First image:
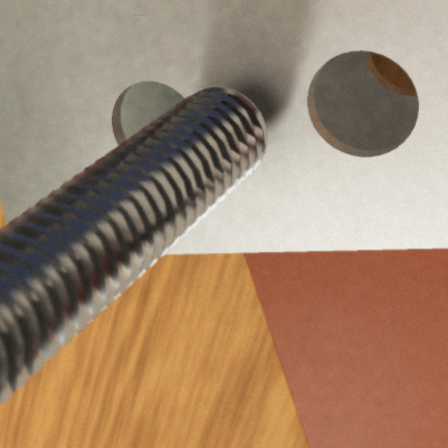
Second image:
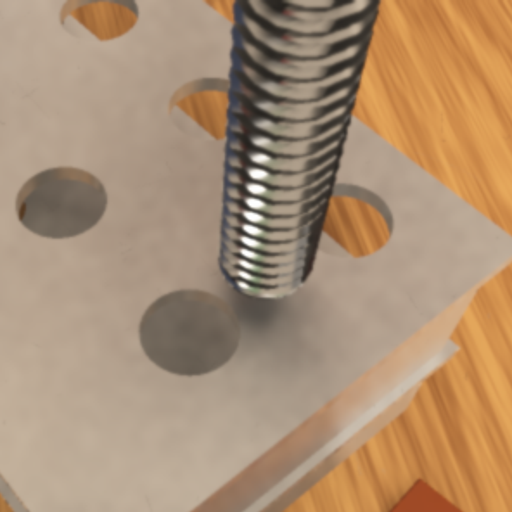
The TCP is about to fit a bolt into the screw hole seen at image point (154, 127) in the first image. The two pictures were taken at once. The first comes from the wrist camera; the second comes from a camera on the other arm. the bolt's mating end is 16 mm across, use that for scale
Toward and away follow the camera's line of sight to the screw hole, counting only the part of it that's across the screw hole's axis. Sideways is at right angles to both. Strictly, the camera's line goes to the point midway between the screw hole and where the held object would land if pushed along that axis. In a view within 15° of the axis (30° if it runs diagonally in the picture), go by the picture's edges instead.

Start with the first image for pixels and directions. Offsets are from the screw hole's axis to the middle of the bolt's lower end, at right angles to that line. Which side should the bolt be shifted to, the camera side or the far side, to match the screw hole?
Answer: The far side, 14.1 mm.

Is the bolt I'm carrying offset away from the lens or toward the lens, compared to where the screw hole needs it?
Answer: It's offset toward the lens.

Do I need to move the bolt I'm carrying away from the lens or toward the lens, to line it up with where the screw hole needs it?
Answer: I need to move it away from the lens.

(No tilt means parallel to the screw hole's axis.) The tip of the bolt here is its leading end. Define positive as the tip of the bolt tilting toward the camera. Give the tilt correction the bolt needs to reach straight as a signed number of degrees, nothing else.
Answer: -3.4

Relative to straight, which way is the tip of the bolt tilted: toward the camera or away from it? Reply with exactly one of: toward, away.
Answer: toward

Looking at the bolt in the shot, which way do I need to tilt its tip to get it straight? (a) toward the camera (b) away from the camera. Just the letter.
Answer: b
